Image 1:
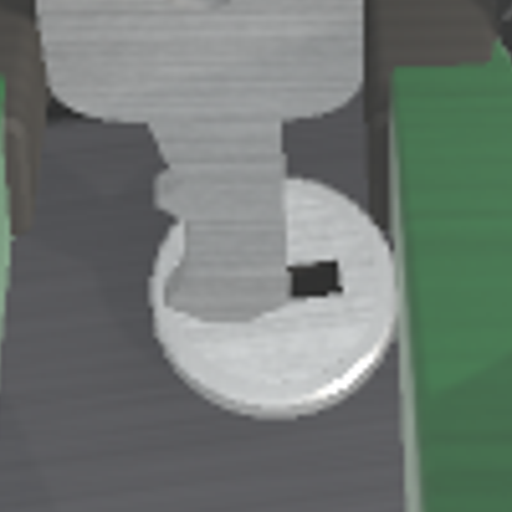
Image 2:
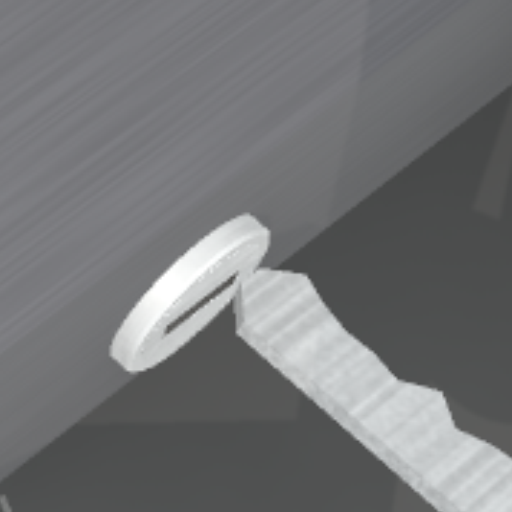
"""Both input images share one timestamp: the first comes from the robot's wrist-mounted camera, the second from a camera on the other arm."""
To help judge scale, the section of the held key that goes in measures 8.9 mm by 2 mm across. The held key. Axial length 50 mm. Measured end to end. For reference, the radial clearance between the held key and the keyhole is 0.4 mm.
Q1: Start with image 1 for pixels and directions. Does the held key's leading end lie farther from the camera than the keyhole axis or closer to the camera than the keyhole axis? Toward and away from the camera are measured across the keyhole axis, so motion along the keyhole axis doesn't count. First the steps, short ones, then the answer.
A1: Image 1: tip at (226, 310), keyhole at (274, 284)
Image 2: tip at (246, 281), keyhole at (200, 304)
Let g be the gap along the axis, d the offset away from image 1's camera, and s the offset to the right in image 1
s ≈ -3.5 mm
In image 1 it looks -1.7 mm out along the axis: 0.43 g + 0.9 d + 0.02 s = -1.7
In image 2 it looks 1.5 mm out along the axis: 0.98 g + 0.17 d - 0.12 s = 1.5
Solving: g = 1.5 mm, d = -2.5 mm
Answer: Closer
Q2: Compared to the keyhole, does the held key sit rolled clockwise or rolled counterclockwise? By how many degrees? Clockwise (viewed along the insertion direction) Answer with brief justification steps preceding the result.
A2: Across its tip, its midline runs from (208, 310) to (245, 309)
Matched to the keyhole, that would run from (208, 312) to (245, 307)
So it's rolled about 7° clockwise
Answer: 7° clockwise
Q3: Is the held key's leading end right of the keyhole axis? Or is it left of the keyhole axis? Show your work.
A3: Tip at (226, 310), keyhole at (274, 284)
Gap along the axis ≈ 1.5 mm
Pushed straight in, it lands at (227, 319)
Its miss has a component of 48.5 px left
Scale that way ≈ 13.84 px/mm
Offset = 48.5 / 13.84 = 3.5 mm
Answer: Left
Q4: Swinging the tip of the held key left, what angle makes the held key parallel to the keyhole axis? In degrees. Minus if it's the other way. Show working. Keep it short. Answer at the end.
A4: Tip at (226, 310)
30 mm back along its center line: (209, 107)
If it were straight, that would be at (215, 101)
The difference has a component of 5.5 px left
At about 15.81 px/mm, that's 5.5 / 15.81 = 0.3 mm
Its back end leans asin(0.3 / 30) = 1° that way, so its tip points right
Answer: 1
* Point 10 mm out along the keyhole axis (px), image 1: (272, 220)
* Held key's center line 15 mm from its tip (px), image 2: (376, 393)
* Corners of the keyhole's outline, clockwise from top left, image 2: (167, 325), (240, 268), (232, 283), (160, 339)
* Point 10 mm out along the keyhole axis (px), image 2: (282, 378)
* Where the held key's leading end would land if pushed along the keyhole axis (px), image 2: (234, 270)
